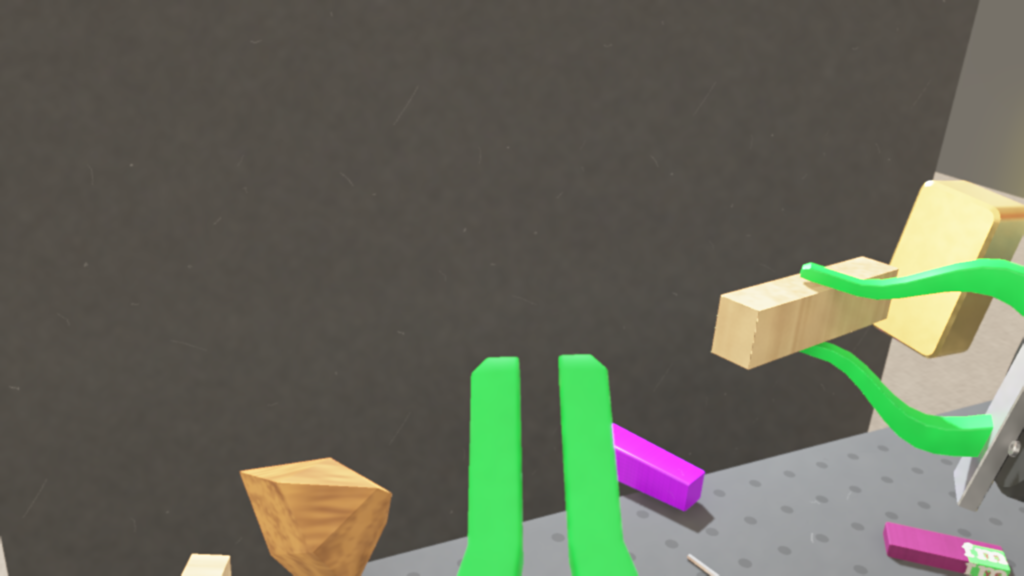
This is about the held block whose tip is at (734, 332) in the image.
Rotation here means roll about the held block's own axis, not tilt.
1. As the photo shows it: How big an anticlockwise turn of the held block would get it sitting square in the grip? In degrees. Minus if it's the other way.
-10
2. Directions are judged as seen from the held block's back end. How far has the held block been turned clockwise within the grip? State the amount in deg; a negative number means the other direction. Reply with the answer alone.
10
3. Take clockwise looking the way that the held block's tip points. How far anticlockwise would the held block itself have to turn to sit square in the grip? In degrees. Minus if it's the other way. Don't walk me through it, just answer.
10
